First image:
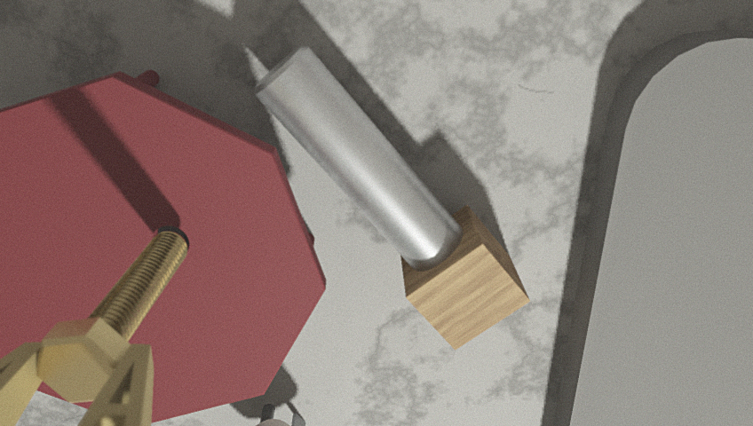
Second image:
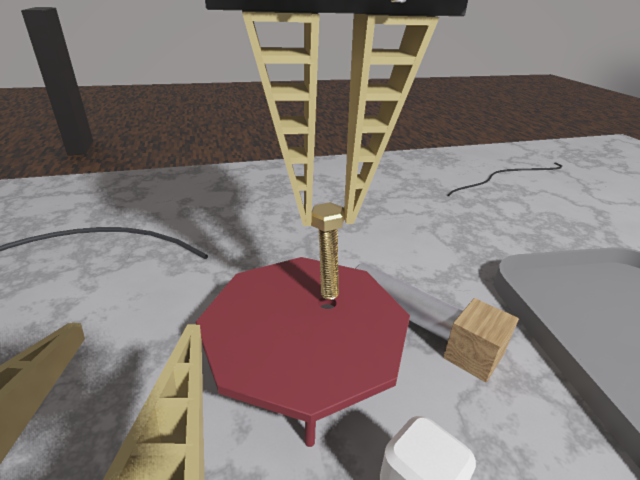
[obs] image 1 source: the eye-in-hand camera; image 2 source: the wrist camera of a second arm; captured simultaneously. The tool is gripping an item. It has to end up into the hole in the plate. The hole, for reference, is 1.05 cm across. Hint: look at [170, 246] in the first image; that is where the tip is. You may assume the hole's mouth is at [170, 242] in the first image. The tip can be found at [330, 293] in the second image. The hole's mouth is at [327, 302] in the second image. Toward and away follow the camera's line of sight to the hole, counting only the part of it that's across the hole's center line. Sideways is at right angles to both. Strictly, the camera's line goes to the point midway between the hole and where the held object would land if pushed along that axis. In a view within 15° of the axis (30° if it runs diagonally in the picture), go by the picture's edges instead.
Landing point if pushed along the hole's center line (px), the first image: [175, 237]
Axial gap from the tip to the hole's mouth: 5.2 mm
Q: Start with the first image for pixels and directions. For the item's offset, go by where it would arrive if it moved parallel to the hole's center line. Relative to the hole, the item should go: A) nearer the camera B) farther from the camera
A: B
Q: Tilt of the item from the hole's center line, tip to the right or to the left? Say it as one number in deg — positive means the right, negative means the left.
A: +3
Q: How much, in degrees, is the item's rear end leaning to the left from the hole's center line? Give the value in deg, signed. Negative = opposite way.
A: +3
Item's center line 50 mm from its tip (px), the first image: [84, 360]
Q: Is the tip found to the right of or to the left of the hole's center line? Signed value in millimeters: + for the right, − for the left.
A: +0.5
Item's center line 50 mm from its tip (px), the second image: [327, 216]
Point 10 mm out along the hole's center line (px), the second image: [328, 289]
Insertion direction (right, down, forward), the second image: [-0.03, 0.84, 0.54]
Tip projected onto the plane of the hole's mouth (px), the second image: [329, 300]
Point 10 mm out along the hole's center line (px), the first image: [160, 259]
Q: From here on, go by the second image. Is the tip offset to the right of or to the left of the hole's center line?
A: Right
